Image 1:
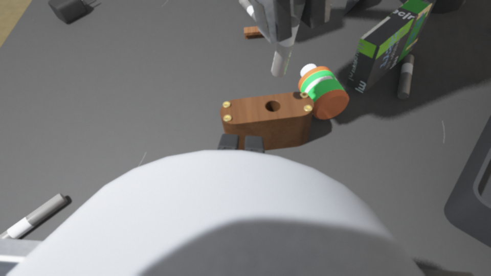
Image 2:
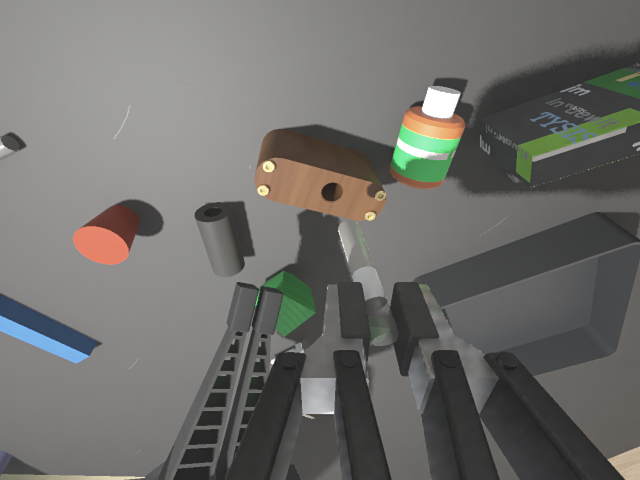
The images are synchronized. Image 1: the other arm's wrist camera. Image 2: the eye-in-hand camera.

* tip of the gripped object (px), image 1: (278, 72)
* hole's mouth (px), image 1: (272, 105)
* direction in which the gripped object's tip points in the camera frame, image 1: [-0.07, 0.50, 0.86]
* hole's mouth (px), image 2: (332, 192)
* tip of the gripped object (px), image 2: (348, 226)
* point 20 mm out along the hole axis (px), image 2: (336, 214)
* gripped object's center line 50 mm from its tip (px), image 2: (383, 330)
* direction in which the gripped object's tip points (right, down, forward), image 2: [-0.17, -0.72, 0.67]
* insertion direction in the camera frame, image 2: [-0.07, -0.62, 0.78]
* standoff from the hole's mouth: 30.6 mm
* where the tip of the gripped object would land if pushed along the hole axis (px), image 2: (340, 191)
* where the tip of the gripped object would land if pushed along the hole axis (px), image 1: (277, 103)
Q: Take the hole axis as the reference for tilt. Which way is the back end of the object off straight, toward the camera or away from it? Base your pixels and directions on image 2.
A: Away from the camera, by 9.3°.
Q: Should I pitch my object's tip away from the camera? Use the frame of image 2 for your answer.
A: Yes.
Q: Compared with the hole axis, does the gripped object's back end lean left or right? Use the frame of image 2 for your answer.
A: right
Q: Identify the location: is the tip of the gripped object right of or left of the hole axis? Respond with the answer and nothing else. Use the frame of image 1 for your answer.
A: right
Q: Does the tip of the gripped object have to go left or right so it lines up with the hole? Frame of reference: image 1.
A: left
